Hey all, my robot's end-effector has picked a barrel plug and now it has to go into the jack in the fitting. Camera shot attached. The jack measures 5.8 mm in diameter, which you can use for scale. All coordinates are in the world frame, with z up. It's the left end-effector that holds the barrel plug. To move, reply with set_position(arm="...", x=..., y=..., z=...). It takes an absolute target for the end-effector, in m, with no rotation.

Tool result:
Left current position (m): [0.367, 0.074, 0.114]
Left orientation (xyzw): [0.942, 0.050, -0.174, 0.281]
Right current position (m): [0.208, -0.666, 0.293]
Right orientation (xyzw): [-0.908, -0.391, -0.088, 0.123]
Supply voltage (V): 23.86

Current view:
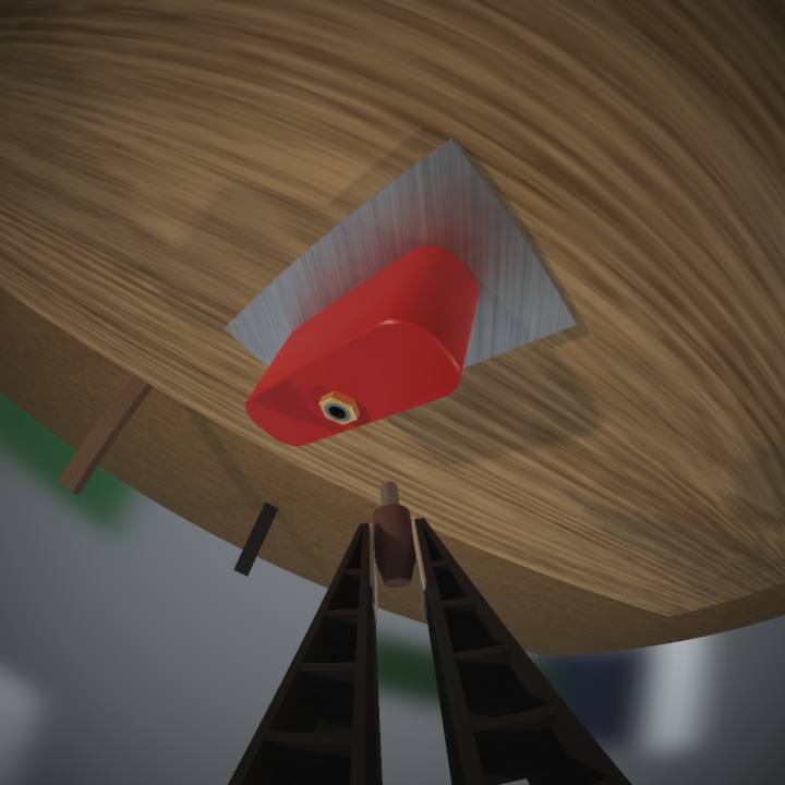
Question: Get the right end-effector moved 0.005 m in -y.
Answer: set_position(arm="right", x=0.208, y=-0.671, z=0.293)
